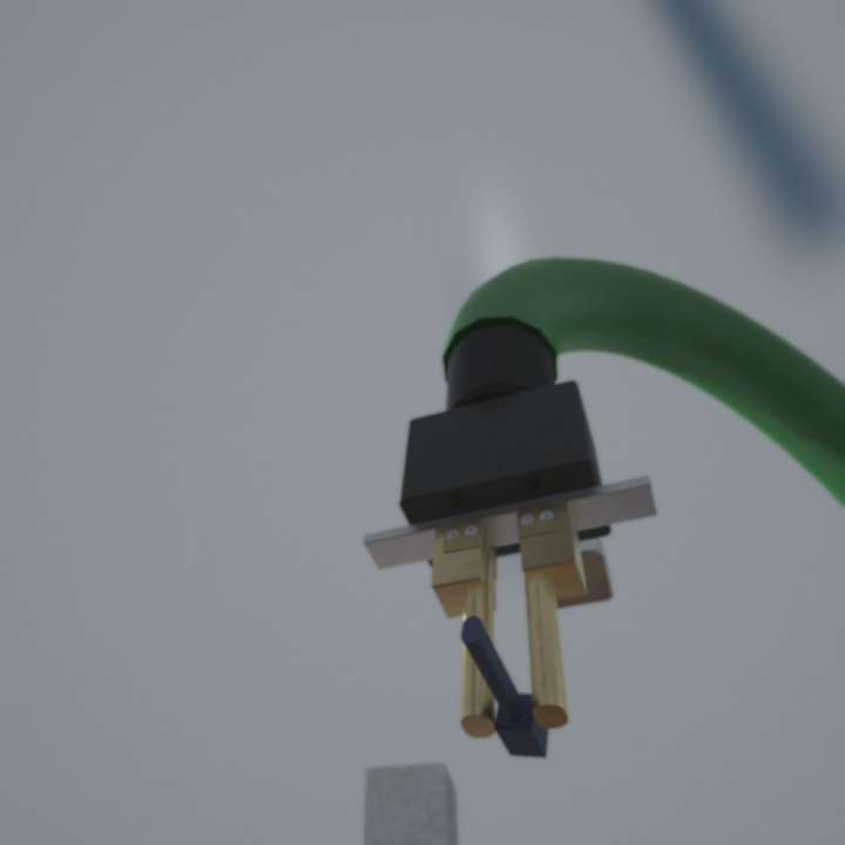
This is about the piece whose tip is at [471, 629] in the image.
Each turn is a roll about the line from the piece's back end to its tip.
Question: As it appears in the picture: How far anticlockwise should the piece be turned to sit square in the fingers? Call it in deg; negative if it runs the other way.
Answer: 10
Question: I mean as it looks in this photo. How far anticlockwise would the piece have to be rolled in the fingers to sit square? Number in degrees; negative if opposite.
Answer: 10
